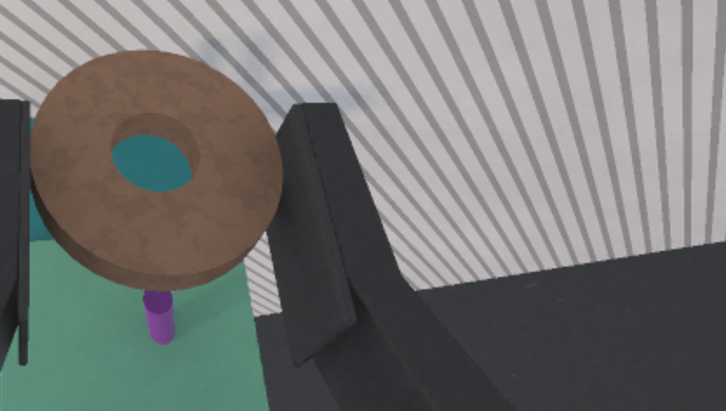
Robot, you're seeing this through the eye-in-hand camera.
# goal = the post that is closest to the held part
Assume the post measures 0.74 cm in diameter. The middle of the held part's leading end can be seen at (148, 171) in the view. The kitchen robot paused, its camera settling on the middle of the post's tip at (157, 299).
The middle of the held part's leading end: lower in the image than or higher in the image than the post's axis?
higher

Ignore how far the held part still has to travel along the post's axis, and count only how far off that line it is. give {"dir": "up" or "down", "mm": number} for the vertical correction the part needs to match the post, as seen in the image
{"dir": "down", "mm": 2.1}

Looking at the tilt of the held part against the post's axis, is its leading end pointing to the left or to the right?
left

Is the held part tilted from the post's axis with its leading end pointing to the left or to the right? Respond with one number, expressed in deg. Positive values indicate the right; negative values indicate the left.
-11

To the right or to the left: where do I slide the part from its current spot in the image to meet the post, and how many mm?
To the left, 1.4 mm

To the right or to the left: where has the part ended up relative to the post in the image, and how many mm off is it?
To the right, 1.4 mm

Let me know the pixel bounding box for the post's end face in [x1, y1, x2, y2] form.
[143, 284, 172, 314]

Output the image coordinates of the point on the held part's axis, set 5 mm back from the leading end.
(153, 157)

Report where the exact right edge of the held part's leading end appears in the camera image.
(268, 173)

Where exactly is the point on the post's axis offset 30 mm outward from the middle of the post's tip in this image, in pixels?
(152, 262)

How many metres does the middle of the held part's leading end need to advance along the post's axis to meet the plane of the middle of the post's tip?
Can't tell exactly when looking along the axis: about 0.0690 to 0.0900 m. A side view would help.

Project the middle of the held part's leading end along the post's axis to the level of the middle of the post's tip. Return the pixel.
(162, 290)
